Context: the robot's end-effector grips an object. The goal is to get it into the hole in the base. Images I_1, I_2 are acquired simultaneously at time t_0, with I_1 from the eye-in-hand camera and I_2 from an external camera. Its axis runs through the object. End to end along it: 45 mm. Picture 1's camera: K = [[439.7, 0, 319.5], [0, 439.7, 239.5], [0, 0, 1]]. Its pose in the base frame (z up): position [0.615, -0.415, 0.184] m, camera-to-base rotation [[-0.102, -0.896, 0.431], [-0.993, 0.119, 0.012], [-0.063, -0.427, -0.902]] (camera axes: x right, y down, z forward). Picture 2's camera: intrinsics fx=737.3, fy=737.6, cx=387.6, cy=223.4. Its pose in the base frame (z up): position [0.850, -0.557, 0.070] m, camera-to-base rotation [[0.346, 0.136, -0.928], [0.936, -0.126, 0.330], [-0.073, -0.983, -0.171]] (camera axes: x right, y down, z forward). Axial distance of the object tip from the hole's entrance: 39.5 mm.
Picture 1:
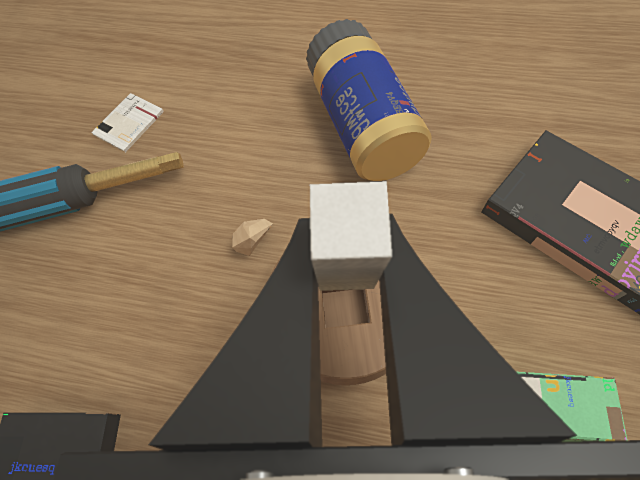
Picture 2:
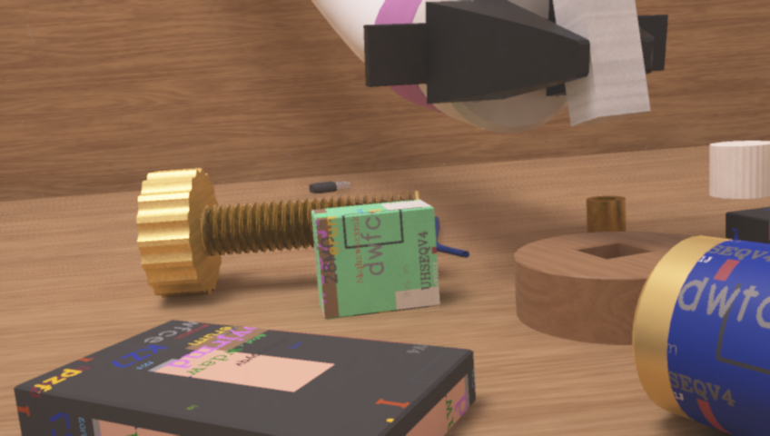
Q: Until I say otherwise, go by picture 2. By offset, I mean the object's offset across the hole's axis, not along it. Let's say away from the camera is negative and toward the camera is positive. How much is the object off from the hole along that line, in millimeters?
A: +0.9 mm
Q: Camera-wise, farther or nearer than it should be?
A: Nearer
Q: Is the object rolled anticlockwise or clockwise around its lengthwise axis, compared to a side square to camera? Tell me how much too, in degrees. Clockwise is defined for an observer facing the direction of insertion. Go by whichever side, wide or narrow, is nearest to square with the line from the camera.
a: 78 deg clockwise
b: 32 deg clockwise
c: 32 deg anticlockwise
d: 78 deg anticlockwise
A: c
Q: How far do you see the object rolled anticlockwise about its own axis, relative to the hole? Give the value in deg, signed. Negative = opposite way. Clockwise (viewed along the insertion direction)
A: -5
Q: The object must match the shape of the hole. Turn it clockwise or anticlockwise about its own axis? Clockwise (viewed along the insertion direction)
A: Anticlockwise
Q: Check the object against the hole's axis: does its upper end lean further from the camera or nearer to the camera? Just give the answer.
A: Further
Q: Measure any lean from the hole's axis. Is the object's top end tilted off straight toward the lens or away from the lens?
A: Away from the lens, 8 degrees.
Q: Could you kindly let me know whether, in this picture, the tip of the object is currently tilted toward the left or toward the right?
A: The tip is tilted toward the right.
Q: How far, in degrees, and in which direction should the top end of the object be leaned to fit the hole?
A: 7° to the right
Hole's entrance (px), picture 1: (344, 303)
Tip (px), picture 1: (345, 263)
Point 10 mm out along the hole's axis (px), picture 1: (344, 295)
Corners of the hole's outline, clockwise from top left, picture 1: (320, 285), (363, 280), (370, 322), (325, 327)
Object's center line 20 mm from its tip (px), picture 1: (347, 248)
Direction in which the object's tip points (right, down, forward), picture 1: [0.04, 0.25, 0.97]
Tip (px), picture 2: (609, 119)
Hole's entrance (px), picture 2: (613, 249)
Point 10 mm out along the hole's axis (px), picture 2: (612, 217)
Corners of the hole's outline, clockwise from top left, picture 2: (572, 248), (618, 241), (655, 250), (607, 258)
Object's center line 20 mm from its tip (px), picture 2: (600, 51)
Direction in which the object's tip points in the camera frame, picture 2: [0.14, 0.99, 0.00]
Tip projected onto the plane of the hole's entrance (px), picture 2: (612, 250)
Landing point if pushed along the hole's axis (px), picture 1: (346, 301)
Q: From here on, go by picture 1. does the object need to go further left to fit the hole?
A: yes
